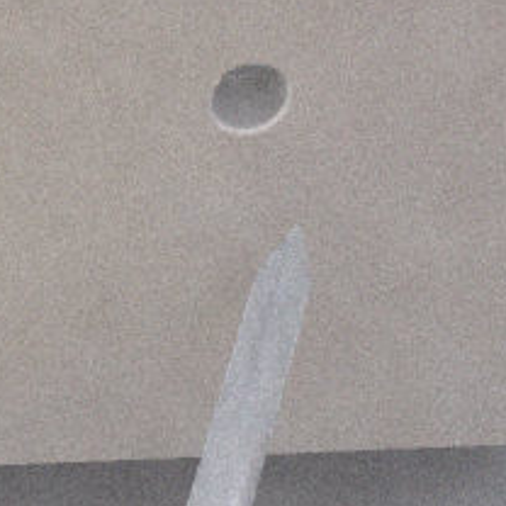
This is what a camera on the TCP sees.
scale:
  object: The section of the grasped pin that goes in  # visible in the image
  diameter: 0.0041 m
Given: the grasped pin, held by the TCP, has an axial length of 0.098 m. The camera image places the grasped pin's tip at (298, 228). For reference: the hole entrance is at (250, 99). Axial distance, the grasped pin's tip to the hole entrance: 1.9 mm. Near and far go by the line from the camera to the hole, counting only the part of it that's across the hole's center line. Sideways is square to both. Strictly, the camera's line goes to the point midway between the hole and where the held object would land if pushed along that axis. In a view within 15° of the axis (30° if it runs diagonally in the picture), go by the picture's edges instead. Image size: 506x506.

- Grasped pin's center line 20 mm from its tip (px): (244, 417)
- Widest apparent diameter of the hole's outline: 78 px
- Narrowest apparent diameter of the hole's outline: 62 px
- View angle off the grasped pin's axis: 39.9 deg
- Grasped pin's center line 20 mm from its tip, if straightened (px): (341, 423)
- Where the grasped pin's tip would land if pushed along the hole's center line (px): (294, 211)
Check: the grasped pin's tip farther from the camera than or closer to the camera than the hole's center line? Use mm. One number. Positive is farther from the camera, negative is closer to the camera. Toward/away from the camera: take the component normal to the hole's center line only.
11.0
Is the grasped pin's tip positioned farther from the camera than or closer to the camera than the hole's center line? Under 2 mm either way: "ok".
Farther
